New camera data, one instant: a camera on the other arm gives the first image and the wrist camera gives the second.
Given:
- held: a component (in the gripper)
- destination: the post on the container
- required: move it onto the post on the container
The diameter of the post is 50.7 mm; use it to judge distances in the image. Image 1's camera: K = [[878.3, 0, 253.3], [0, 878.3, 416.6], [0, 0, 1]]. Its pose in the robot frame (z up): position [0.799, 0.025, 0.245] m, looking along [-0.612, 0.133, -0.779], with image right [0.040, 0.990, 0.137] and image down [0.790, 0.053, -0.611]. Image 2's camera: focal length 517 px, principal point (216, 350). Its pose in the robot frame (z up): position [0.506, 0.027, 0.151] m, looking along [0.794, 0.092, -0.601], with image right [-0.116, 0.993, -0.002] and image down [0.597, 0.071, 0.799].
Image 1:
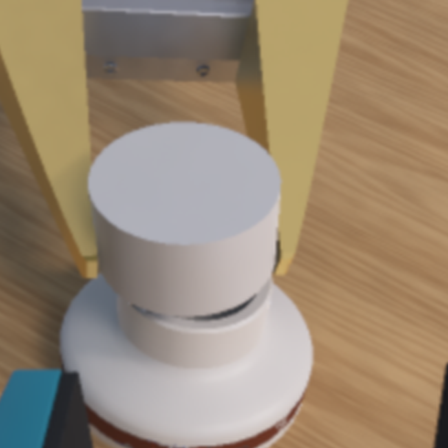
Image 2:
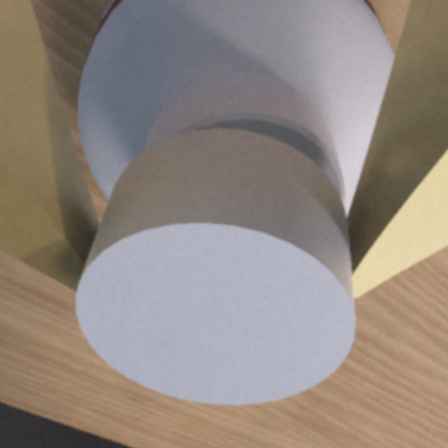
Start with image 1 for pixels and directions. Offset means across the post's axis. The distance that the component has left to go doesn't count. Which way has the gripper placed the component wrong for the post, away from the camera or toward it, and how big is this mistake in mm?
Toward the camera, 1 mm.
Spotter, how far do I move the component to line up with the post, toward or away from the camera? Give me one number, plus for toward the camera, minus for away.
-1 mm
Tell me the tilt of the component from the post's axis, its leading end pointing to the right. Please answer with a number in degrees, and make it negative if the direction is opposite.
5
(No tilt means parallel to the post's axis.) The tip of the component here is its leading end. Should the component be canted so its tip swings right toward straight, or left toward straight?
Left
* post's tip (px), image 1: (196, 274)
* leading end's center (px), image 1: (187, 253)
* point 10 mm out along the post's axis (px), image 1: (199, 251)
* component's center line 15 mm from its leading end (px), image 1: (186, 215)
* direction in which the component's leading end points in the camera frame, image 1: [-0.04, 0.60, 0.80]
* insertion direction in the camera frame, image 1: [-0.14, 0.61, 0.78]
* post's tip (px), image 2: (241, 213)
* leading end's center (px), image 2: (225, 239)
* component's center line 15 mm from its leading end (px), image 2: (219, 285)
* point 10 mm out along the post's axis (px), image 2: (242, 240)
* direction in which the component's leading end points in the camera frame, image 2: [0.10, -0.80, 0.60]
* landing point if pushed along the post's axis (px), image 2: (225, 213)
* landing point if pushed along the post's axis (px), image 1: (184, 275)
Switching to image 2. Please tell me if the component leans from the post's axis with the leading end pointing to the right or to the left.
right
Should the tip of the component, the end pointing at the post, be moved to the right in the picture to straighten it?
No
